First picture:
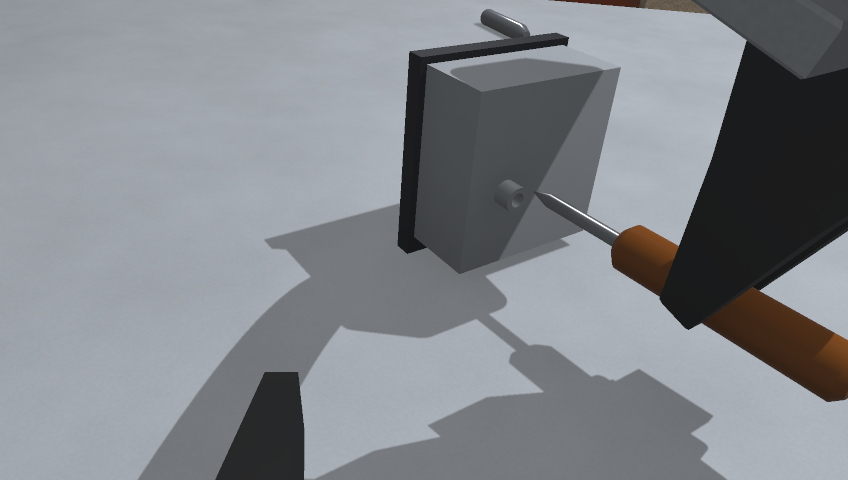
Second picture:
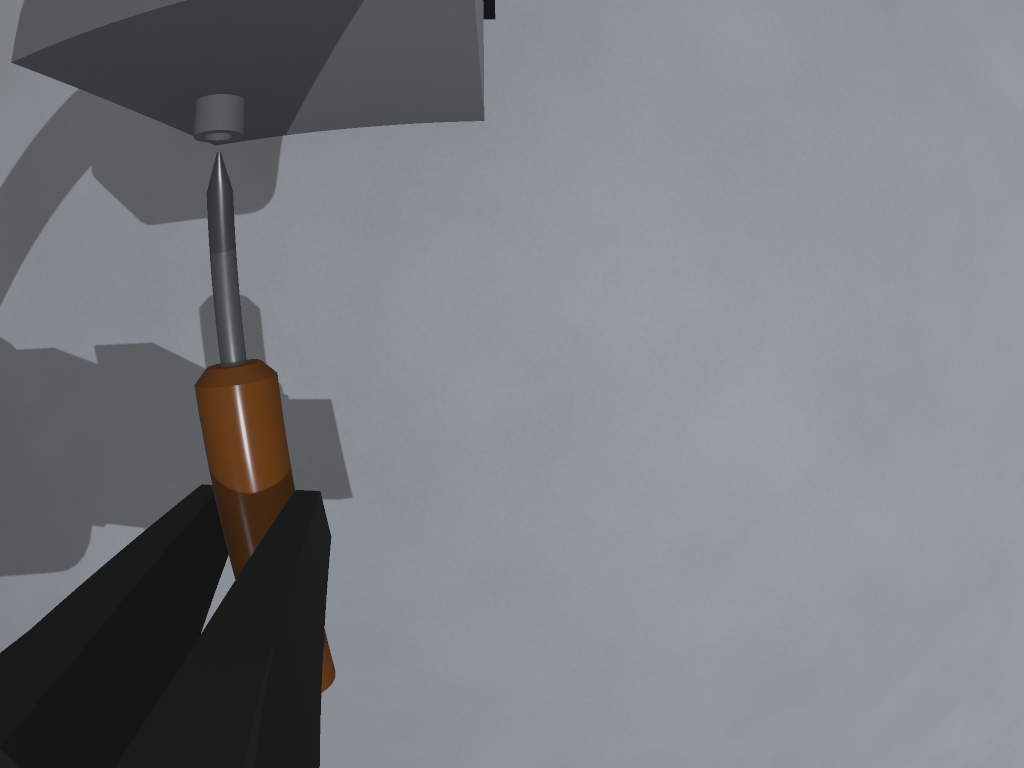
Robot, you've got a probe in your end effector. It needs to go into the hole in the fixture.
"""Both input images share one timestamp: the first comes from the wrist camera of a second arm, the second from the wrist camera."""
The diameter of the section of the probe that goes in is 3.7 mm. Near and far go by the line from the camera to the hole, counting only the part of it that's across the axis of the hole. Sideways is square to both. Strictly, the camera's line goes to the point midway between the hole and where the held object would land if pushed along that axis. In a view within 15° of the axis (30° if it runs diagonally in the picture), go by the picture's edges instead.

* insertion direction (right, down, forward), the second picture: [-0.01, -0.98, -0.18]
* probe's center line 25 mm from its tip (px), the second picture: [230, 336]
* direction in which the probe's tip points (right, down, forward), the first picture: [-0.61, -0.47, 0.64]
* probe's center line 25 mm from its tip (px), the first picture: [609, 236]
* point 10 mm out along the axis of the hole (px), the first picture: [543, 217]
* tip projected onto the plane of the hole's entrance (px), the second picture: [219, 128]
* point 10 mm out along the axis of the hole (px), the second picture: [216, 205]
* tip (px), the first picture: [534, 191]
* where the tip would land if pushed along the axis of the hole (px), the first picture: [525, 186]
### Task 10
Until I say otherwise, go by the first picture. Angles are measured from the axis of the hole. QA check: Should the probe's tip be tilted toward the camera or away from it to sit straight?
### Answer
The tip should be tilted 3° away from the camera.
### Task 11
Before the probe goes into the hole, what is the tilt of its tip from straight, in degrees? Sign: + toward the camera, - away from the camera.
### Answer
+3°
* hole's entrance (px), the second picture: [218, 136]
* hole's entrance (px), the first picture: [517, 200]
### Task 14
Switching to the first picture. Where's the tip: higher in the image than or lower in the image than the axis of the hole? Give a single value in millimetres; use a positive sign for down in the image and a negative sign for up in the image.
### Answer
-4.3
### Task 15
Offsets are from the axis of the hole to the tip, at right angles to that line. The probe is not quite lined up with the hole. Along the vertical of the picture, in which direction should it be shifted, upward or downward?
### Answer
Downward
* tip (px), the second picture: [218, 152]
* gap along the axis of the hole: 3.4 mm
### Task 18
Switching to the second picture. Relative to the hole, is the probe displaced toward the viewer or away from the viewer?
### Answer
Toward the viewer
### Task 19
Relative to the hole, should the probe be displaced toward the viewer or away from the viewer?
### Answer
Away from the viewer
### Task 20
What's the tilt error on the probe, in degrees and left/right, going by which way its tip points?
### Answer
3° left
